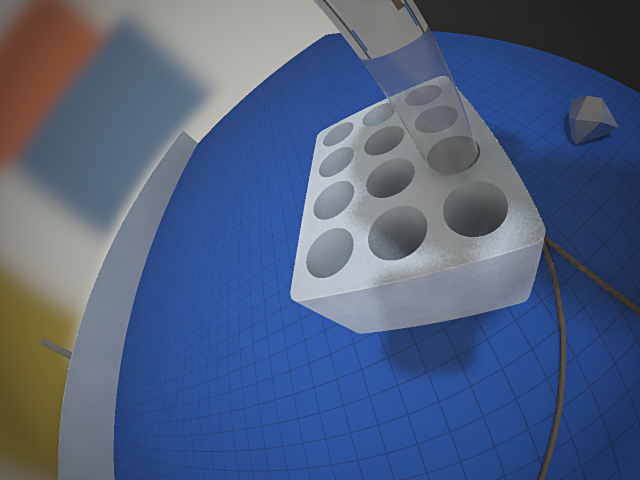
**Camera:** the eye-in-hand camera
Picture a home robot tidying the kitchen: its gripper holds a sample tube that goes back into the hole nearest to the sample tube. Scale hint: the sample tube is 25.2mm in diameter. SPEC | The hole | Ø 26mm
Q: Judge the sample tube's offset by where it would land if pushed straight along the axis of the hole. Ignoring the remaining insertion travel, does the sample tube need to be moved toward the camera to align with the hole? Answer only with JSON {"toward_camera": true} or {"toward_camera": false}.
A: {"toward_camera": false}

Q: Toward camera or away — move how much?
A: 3 mm away from the camera.

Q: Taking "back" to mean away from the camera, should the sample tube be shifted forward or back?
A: back

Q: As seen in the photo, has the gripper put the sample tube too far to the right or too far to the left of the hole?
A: It has put it too far to the left.

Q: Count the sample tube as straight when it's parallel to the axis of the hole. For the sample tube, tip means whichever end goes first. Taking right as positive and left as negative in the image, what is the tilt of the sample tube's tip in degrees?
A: 2°

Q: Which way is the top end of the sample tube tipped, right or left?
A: It's tipped left.

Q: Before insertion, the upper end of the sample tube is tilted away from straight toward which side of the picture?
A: Left

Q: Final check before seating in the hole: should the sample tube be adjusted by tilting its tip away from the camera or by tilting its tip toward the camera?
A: It should be adjusted by tilting its tip 2° toward the camera.
